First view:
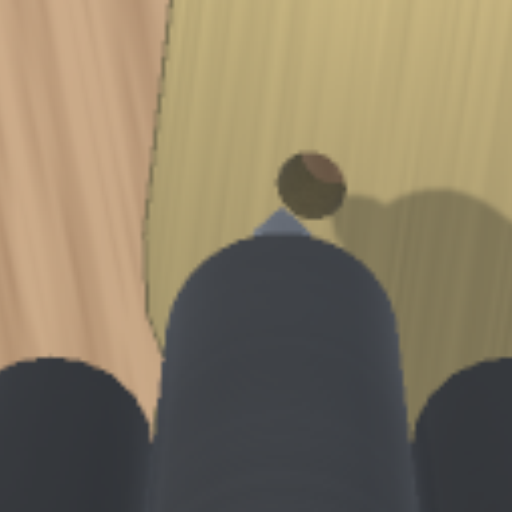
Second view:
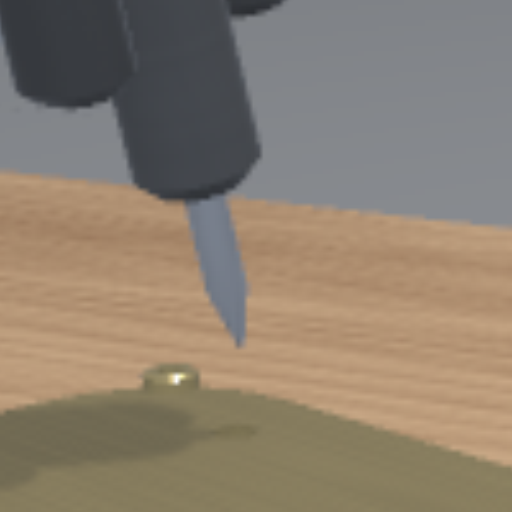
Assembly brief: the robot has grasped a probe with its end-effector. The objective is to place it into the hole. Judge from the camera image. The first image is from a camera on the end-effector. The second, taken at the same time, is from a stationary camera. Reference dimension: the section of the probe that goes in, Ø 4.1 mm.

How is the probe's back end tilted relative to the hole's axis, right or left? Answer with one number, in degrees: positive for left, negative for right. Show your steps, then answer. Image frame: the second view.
Tip at (241, 346)
30 mm back along its center line: (172, 63)
If it were straight, that would be at (227, 44)
The difference has a component of 55.9 px left
At about 10.49 px/mm, that's 55.9 / 10.49 = 5.3 mm
Its back end leans asin(5.3 / 30) = 10° that way, so its tip points right
=> 10

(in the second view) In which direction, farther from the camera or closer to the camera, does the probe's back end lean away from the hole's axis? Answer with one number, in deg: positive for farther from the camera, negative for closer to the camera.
-8

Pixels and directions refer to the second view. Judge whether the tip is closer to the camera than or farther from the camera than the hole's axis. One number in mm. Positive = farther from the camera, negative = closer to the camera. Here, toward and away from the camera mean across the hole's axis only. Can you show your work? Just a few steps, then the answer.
The second view: tip at (241, 346), hole at (236, 431)
The first view: tip at (282, 212), hole at (311, 185)
Let g be the gap along the axis, d the offset away from the second view's camera, and s the offset to the right in the second view
s ≈ 0.9 mm
In the second view it looks 8.3 mm out along the axis: 0.96 g + 0.28 d = 8.3
In the first view it looks 2.4 mm out along the axis: 0.38 g + 0.9 d - 0.21 s = 2.4
Solving: g = 8.9 mm, d = -0.9 mm
=> -0.9

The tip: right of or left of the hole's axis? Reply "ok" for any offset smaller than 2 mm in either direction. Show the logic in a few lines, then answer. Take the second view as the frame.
Tip at (241, 346), hole at (236, 431)
Gap along the axis ≈ 8.9 mm
Pushed straight in, it lands at (244, 434)
Its miss has a component of 8.8 px right
Scale that way ≈ 10.19 px/mm
Offset = 8.8 / 10.19 = 0.9 mm
=> ok
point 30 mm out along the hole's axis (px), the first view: (195, 364)
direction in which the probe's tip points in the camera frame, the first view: [0.00, -0.24, 0.97]
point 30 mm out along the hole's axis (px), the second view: (222, 134)
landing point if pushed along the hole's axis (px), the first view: (312, 167)
